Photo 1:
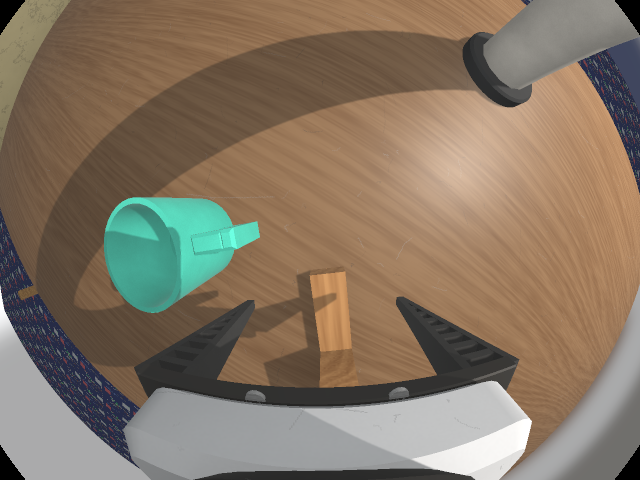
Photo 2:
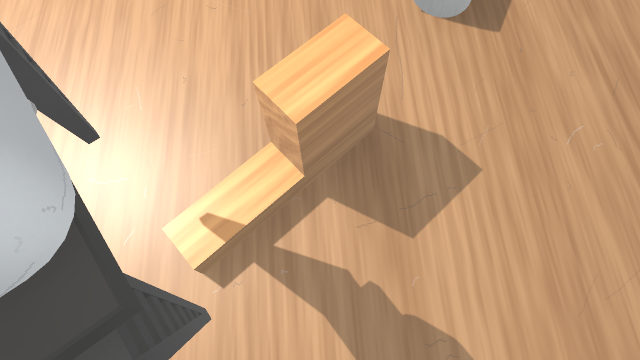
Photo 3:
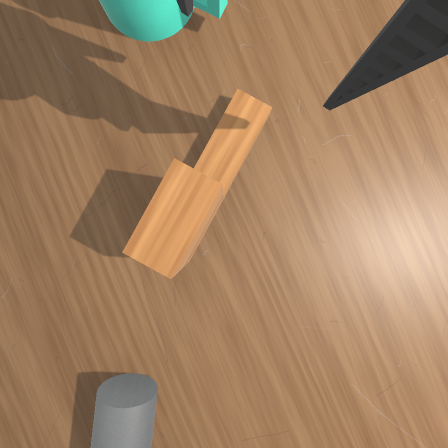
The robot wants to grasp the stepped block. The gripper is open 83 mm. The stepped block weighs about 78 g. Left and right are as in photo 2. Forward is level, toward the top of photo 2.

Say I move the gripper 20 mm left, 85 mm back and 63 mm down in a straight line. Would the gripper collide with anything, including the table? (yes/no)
yes
